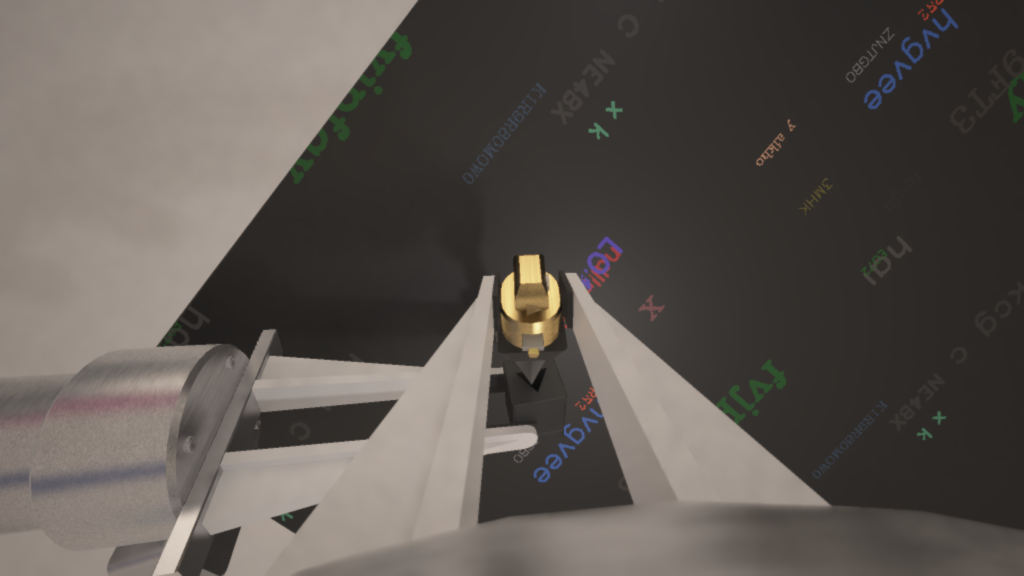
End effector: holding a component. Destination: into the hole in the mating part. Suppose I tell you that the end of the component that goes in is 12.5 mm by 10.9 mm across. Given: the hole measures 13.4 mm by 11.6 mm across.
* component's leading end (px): [530, 369]
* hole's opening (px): [533, 377]
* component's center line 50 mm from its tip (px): [530, 287]
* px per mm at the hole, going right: 2.5
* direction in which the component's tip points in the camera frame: [0.04, 0.66, 0.75]
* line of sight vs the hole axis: 40 degrees
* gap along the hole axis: 3.8 mm
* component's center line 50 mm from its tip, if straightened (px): [529, 267]
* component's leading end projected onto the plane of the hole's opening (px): [530, 375]
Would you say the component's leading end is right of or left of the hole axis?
left
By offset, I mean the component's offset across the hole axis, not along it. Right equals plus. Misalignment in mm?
-1.1 mm
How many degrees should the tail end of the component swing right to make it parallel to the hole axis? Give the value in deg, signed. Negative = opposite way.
0
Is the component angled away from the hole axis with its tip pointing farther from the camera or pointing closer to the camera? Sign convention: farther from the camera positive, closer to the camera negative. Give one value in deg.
11
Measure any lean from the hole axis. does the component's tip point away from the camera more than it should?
yes
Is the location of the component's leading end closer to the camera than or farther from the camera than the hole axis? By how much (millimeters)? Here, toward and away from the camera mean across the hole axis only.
farther, 1.2 mm
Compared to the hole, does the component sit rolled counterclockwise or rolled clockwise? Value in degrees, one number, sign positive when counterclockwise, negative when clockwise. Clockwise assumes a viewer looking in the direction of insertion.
-10
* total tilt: 11 degrees
